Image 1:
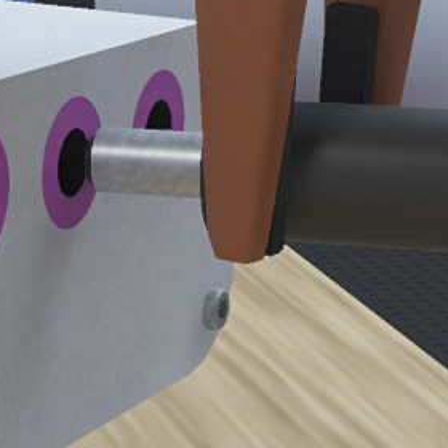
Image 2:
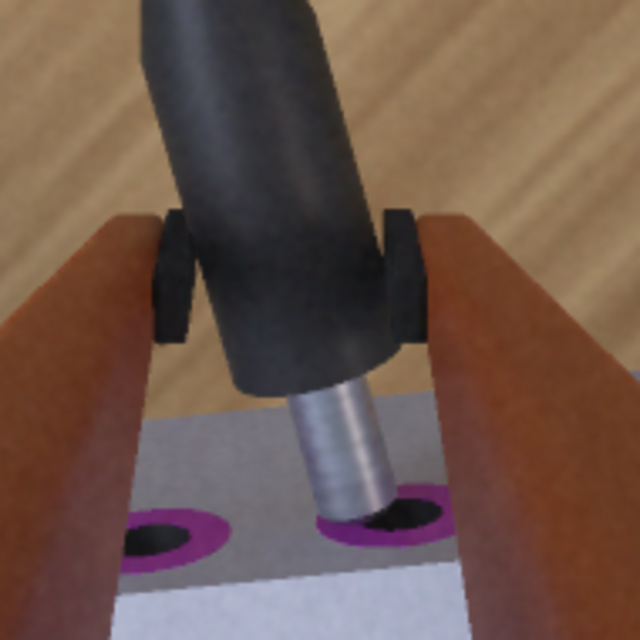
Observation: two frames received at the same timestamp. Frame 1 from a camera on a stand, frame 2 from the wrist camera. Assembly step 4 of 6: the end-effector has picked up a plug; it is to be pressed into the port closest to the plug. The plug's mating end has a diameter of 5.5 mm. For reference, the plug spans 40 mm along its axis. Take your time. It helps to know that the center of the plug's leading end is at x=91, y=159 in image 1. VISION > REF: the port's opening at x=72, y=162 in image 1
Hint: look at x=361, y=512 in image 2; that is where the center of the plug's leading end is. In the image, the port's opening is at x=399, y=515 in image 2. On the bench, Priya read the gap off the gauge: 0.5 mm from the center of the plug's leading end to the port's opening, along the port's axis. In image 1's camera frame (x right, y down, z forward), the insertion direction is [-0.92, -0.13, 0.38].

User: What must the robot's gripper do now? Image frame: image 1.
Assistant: Tilt the plug's tail end 4° toward the bottom of the picture and 8° toward the viewer, pivoting on its tip. Move the plug 0.5 mm toward the bottom of the picture and 2.5 mm toward the viewer. Then guide it straight in.
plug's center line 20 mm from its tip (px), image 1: x=324, y=173
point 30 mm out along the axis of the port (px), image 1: x=413, y=207
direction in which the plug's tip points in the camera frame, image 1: [-0.97, -0.07, 0.24]
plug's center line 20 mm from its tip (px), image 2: x=282, y=231
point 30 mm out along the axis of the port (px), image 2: x=353, y=72
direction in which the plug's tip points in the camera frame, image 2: [0.26, 0.94, 0.21]
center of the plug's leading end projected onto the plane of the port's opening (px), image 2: x=361, y=518
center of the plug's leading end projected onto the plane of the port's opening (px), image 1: x=86, y=158
